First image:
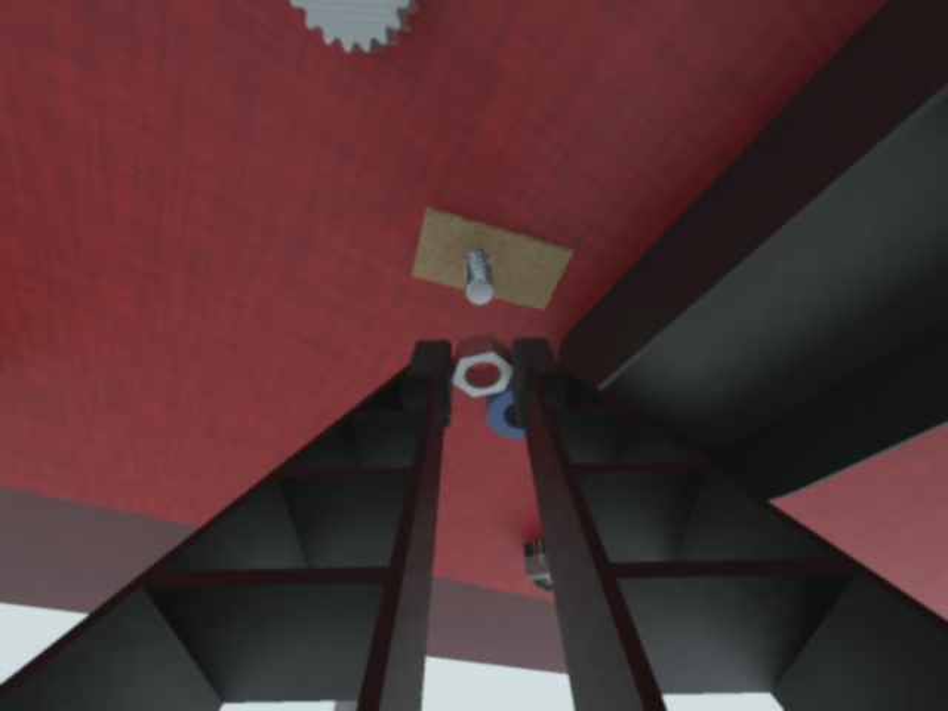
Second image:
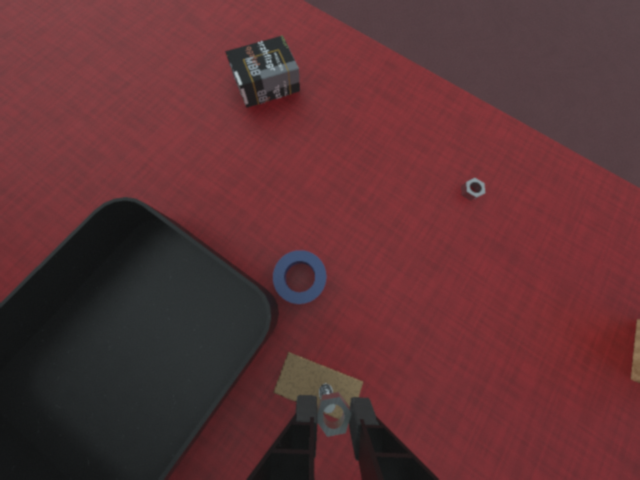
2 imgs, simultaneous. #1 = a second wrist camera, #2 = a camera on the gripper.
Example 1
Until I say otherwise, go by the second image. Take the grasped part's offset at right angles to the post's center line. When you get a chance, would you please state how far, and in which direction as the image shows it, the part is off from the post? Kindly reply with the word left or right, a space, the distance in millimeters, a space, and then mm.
right 2.1 mm
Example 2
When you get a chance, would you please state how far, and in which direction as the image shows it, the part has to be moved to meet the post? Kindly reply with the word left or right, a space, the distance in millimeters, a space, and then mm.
left 2.1 mm
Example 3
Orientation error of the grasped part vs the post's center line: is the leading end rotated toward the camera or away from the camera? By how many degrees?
2° away
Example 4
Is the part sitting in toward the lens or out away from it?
in
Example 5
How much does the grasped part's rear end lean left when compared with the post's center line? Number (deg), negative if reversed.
2
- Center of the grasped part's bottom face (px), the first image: (480,356)
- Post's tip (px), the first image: (480,293)
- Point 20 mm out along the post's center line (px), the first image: (481,326)
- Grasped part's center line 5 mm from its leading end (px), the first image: (481,367)
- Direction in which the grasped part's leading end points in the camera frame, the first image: [-0.06, -0.66, 0.75]
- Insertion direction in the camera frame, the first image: [-0.01, -0.64, 0.77]
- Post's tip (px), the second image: (328,404)
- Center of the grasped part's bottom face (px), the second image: (332,410)
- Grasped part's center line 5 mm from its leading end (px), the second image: (333,413)
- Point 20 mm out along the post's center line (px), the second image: (330,419)
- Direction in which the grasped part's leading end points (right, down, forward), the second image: [0.01, 0.27, 0.96]
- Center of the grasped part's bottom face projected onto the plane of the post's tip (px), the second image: (329,392)
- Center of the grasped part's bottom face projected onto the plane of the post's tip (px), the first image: (478,309)
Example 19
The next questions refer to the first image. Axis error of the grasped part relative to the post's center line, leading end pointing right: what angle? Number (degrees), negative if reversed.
-3
